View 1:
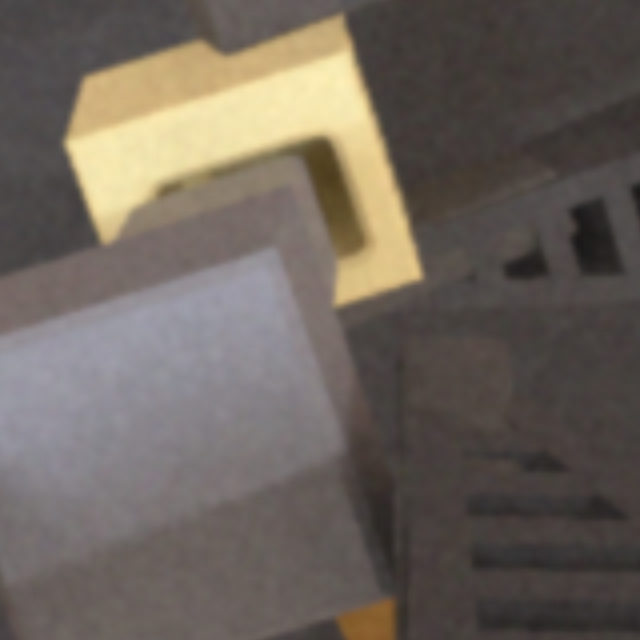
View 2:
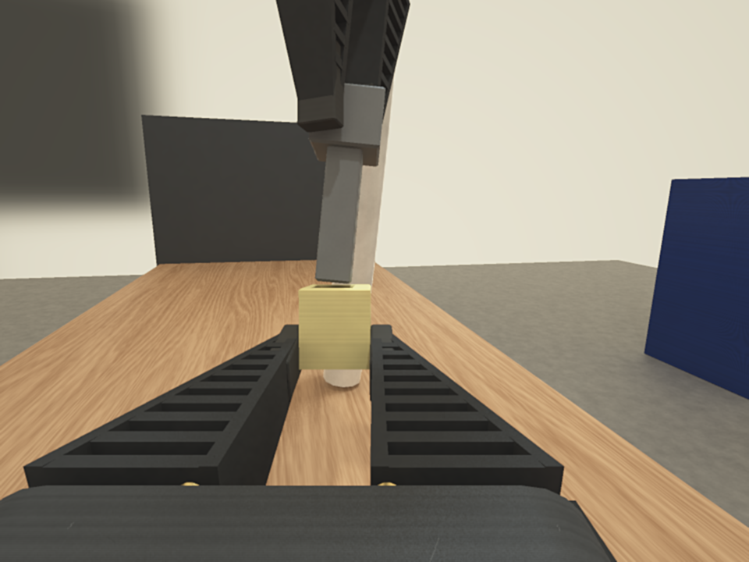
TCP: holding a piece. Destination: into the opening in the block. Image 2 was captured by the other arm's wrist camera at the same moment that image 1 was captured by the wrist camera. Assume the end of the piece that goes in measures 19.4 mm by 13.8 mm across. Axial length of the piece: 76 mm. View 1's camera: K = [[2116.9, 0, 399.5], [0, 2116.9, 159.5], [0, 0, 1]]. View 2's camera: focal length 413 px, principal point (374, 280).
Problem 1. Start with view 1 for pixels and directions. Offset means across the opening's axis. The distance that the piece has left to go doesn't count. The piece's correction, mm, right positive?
3 mm
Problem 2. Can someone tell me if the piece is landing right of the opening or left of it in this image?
It's landing left of it.
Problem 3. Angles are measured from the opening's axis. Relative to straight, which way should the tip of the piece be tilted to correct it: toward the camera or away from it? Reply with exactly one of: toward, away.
toward
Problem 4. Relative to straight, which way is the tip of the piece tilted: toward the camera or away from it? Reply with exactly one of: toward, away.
away
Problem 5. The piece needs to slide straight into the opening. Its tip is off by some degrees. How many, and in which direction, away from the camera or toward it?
4 degrees, away from the camera.
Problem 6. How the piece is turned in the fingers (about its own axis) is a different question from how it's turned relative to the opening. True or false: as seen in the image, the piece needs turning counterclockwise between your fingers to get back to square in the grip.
False
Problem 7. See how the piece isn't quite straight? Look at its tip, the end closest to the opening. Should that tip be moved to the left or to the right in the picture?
Left
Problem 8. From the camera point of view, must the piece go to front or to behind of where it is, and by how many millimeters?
To front, 1 mm
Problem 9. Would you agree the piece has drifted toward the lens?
No
